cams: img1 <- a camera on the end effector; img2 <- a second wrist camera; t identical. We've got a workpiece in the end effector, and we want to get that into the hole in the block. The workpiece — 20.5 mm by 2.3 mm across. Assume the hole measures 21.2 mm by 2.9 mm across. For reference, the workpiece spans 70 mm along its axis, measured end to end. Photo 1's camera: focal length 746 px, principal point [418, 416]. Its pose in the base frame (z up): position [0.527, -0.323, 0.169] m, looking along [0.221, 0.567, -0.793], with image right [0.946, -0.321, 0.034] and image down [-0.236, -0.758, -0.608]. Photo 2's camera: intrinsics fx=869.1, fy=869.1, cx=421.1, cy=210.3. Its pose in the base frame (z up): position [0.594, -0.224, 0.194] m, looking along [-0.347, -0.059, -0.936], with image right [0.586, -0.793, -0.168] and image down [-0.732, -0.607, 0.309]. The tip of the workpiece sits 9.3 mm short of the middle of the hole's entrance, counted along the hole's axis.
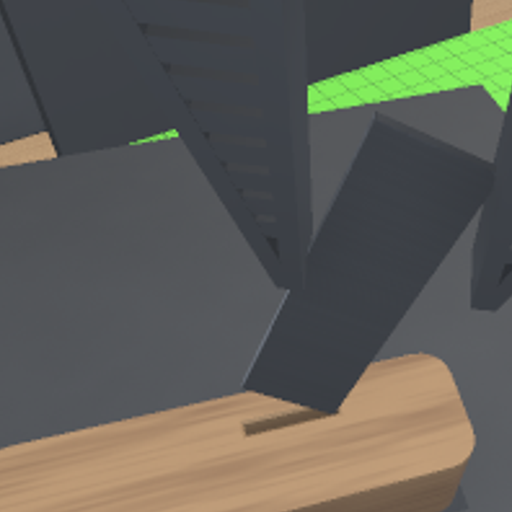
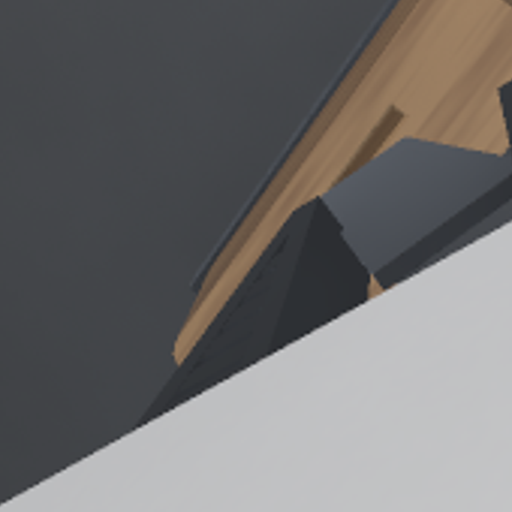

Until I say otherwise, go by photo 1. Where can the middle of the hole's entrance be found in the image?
[291, 417]
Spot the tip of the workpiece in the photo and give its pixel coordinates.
[289, 398]
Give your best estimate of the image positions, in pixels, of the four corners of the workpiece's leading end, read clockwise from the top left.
[242, 380], [334, 407], [333, 415], [241, 389]
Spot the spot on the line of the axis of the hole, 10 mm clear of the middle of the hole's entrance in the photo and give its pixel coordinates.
[288, 397]
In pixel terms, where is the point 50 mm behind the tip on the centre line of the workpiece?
[383, 239]
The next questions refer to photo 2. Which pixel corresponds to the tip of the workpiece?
[363, 173]
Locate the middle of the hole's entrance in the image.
[366, 154]
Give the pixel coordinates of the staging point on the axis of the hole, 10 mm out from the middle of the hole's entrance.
[362, 174]
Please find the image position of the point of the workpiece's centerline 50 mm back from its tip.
[418, 204]
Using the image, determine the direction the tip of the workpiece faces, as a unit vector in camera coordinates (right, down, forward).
[-0.21, -0.12, 0.97]
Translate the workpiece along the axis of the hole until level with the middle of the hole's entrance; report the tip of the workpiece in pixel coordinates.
[366, 154]
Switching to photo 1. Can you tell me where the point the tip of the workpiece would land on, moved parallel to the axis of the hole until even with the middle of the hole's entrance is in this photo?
[291, 417]
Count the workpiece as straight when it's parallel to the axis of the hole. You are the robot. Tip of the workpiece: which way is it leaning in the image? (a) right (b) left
b
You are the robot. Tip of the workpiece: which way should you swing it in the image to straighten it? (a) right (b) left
a
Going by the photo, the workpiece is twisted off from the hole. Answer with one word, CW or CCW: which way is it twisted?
CW
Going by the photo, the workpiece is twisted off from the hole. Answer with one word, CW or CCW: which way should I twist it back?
CCW
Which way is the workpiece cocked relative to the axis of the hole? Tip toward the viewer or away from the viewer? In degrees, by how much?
toward, 3 degrees
